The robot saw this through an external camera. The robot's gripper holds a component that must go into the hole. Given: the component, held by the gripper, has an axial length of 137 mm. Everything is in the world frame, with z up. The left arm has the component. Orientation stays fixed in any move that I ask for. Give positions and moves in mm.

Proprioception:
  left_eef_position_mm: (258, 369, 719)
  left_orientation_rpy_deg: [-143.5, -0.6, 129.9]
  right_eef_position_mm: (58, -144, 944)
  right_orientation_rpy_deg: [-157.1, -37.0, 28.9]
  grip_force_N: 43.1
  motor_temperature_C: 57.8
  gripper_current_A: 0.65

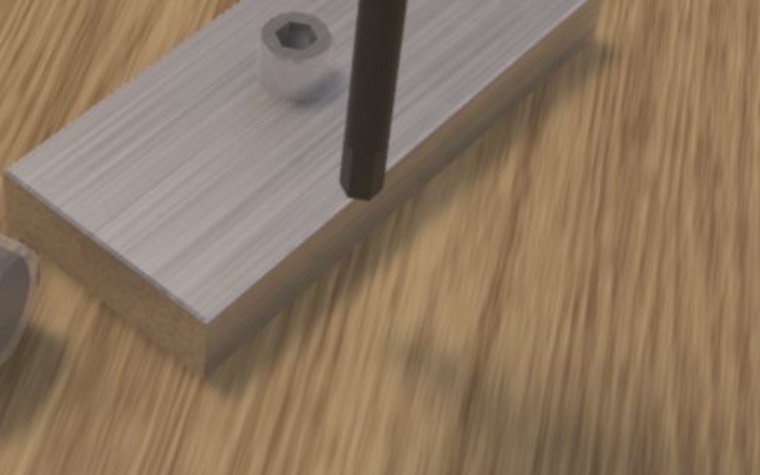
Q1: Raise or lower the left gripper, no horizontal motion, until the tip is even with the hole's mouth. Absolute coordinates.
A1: (258, 369, 713)
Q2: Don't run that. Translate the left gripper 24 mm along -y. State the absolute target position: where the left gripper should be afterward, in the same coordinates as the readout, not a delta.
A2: (258, 345, 719)
